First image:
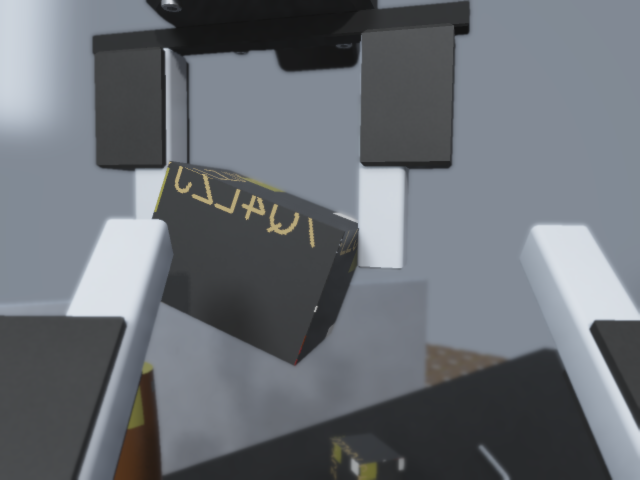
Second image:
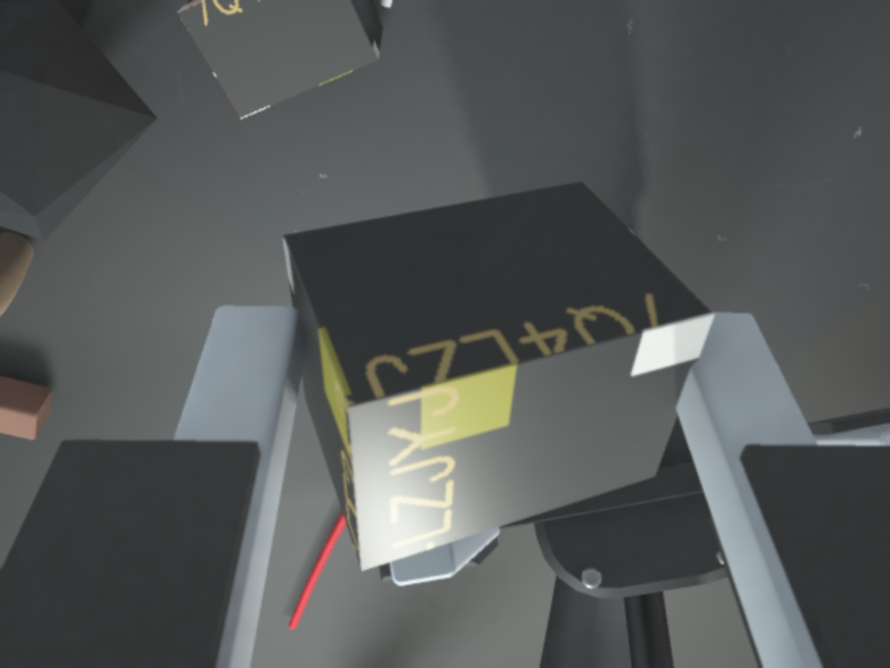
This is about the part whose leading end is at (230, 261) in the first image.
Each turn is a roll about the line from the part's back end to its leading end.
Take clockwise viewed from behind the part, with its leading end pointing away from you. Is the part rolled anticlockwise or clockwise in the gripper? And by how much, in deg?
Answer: Anticlockwise, 20°
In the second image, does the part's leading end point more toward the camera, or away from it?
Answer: Away
